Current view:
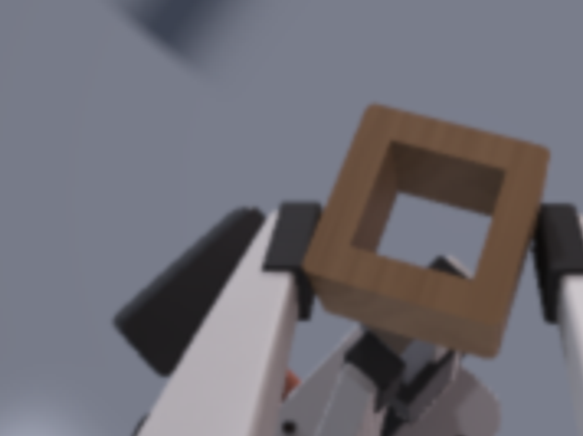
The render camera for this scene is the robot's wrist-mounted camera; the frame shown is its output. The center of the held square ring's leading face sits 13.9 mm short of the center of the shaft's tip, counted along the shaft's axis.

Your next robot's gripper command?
Swing the held square ring's rear end 3° to the right and 8° toward the bottom of the picture, pivoting on its leading end. Twist it 24° clockwise, as seen from its rear end. Move the held square ring 6.6 mm to the left and 8.1 mm toward the bottom of the picture. Then push it straight on.
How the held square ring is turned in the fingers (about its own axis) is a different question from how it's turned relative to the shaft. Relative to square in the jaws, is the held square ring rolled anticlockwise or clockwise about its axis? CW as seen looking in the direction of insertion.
Clockwise
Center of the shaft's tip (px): (397, 315)
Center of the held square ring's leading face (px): (433, 254)
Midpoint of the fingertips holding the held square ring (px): (428, 227)
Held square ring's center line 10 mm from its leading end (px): (431, 230)
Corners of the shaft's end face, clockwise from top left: (394, 274), (438, 312), (400, 355), (356, 317)
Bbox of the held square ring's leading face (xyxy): [319, 156, 543, 362]
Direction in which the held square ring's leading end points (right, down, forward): [0.01, 0.45, 0.89]
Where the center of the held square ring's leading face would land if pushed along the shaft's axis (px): (433, 273)
